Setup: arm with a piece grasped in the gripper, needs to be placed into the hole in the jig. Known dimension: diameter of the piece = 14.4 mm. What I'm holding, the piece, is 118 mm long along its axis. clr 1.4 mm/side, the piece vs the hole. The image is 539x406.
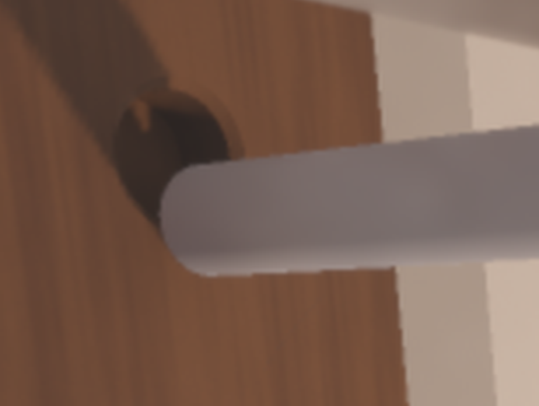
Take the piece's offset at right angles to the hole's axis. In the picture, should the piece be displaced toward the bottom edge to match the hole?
No
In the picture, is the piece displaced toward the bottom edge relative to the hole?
Yes
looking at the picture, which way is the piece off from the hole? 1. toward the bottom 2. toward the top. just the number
1
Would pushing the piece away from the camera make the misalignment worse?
Yes
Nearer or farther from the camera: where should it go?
nearer
